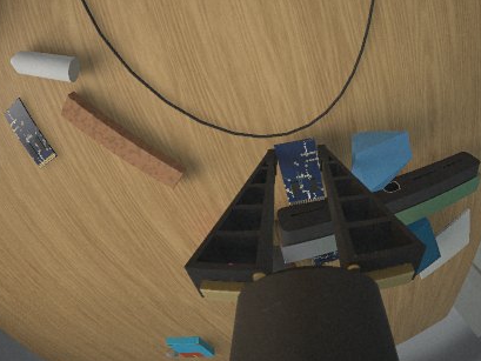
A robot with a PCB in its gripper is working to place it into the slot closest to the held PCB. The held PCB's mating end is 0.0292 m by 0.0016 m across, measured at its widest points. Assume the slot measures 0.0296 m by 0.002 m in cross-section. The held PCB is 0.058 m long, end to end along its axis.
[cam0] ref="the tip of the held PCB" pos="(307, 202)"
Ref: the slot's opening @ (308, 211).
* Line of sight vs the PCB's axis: 48.8°
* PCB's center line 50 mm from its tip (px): (296, 151)
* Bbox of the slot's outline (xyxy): [290, 206, 325, 216]

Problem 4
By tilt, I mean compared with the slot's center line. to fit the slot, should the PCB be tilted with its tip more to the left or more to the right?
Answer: left

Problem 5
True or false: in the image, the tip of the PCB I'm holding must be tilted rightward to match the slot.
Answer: False

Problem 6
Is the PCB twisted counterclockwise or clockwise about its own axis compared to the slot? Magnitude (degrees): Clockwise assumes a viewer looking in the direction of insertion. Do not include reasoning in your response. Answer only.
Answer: Clockwise, 12.4°

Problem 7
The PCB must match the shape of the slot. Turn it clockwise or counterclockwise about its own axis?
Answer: Counterclockwise
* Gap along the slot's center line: 1.08 cm
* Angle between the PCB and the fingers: 89.9°
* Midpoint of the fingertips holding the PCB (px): (296, 152)
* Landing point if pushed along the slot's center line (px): (308, 211)
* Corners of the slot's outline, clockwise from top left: (290, 214), (324, 206), (325, 208), (291, 216)
